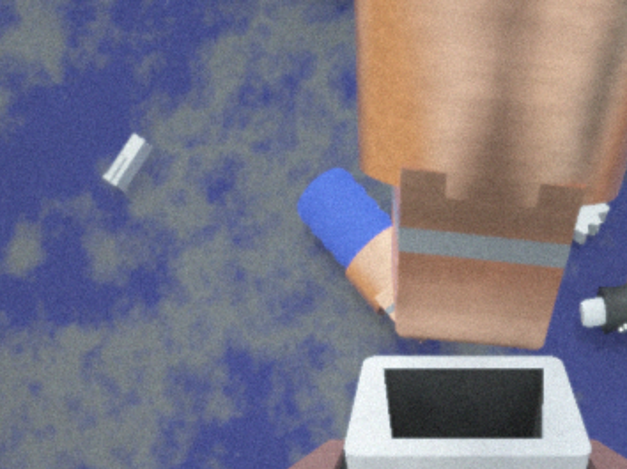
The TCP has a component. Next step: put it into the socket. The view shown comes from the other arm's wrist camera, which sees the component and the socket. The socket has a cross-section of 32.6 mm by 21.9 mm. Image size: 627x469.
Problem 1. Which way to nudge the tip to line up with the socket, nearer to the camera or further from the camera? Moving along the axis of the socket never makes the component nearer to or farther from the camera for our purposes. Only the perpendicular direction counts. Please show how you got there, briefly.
Tip at (469, 312), socket at (465, 400)
Gap along the axis ≈ 14.4 mm
Pushed straight in, it lands at (466, 379)
Its miss has a component of 20.1 px further from the camera
Scale that way ≈ 3.04 px/mm
Offset = 20.1 / 3.04 = 6.6 mm
Answer: nearer

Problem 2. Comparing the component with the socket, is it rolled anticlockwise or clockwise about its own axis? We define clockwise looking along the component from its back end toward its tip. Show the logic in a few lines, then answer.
Across its tip, its midline runs from (390, 304) to (546, 320)
Matched to the socket, that would run from (390, 306) to (546, 318)
So it's rolled about 2° clockwise
Answer: clockwise

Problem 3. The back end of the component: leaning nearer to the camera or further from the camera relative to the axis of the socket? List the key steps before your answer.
If it were straight, the component would be seen about 63° from end-on
It's seen about 59° from end-on
Its back end leans 63 - 59 = 4° nearer to the camera, so its tip points further from the camera
Answer: nearer

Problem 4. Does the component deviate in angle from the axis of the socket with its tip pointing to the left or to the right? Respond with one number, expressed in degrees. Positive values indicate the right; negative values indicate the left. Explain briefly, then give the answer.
Tip at (469, 312)
30 mm back along its center line: (496, 121)
If it were straight, that would be at (476, 116)
The difference has a component of 20.3 px to the right
At about 7.26 px/mm, that's 20.3 / 7.26 = 2.8 mm
Its back end leans asin(2.8 / 30) = 5° that way, so its tip points to the left
Answer: -5

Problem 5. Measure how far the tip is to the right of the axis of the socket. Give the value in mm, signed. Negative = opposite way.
0.2

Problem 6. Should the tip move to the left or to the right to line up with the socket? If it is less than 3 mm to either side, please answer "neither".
neither
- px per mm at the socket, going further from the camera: 3.2
